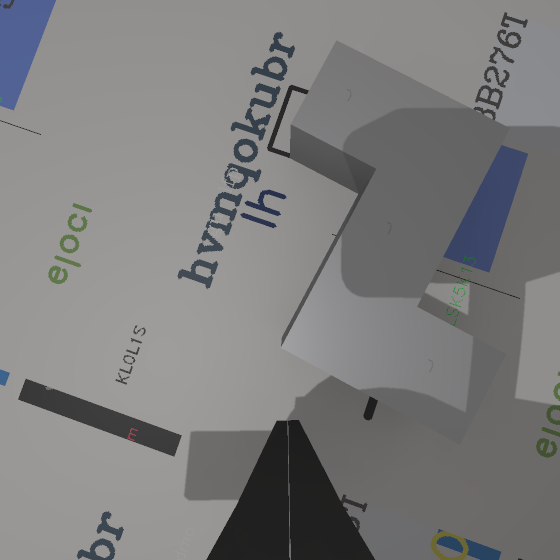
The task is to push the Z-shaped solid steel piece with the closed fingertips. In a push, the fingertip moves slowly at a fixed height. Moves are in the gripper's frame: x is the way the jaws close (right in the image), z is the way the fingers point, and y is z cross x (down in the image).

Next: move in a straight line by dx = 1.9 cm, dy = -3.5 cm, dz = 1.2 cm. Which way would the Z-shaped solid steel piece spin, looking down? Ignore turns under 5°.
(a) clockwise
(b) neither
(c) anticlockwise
b
